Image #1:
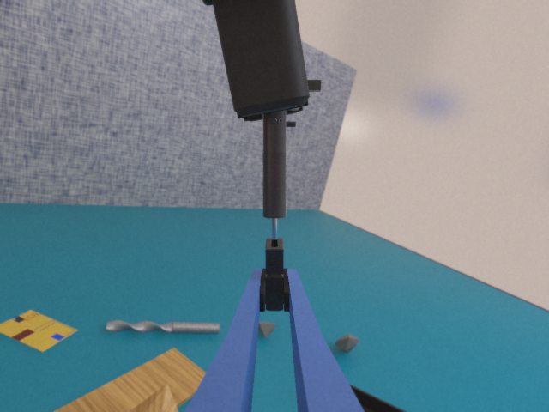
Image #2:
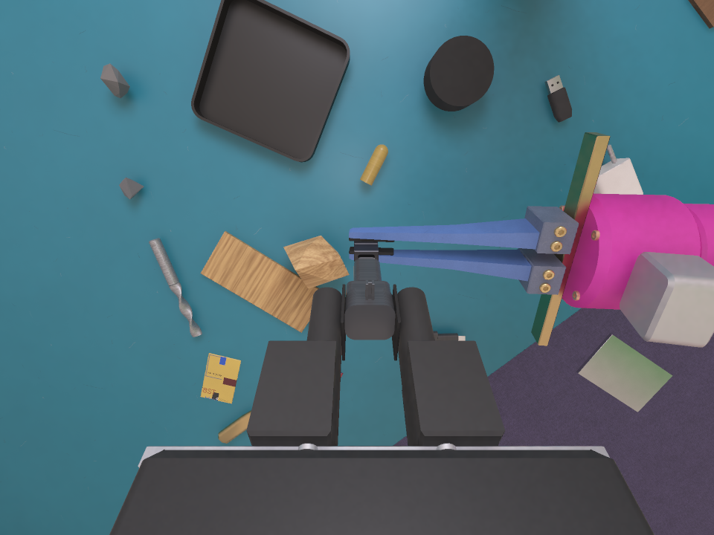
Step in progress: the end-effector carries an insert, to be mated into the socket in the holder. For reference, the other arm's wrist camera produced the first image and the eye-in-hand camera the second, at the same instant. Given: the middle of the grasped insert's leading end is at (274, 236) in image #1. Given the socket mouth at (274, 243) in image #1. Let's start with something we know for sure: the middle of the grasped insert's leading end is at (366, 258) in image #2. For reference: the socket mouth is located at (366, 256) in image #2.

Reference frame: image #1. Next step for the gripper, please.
It's lined up and straight, so guide it straight in.
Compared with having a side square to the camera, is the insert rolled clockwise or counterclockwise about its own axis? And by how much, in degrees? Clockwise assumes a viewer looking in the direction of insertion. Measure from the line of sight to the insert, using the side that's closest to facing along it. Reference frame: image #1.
0.0 degrees
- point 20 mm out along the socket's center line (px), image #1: (274, 188)
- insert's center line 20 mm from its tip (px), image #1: (274, 181)
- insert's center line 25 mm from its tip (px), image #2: (367, 282)
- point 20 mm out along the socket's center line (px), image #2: (367, 274)
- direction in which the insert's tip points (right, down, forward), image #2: [0.00, -0.46, 0.89]
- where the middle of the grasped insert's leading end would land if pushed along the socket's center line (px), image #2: (366, 256)
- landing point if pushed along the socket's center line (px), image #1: (274, 243)
